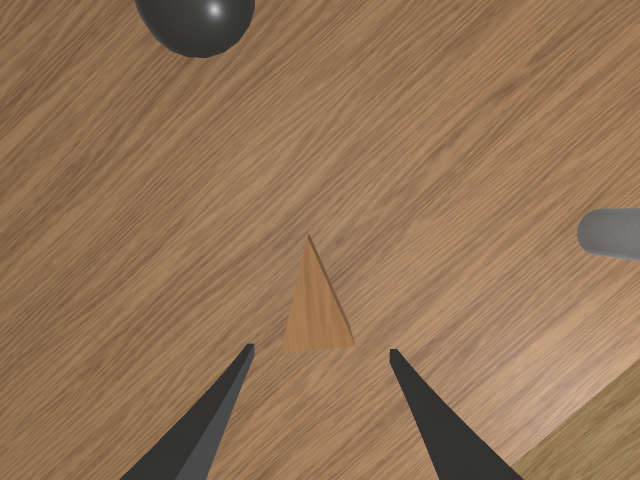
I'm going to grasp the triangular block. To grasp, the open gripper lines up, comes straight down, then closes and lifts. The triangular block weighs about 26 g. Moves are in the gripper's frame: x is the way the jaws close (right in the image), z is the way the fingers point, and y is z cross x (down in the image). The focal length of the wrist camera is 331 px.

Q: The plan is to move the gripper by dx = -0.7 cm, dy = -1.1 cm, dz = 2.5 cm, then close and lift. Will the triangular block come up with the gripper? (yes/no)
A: no

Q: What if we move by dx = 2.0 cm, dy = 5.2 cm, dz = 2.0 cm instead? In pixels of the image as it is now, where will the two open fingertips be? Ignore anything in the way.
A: [297, 432] and [412, 436]

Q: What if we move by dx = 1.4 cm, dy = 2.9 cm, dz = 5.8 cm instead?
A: [293, 357] and [388, 360]
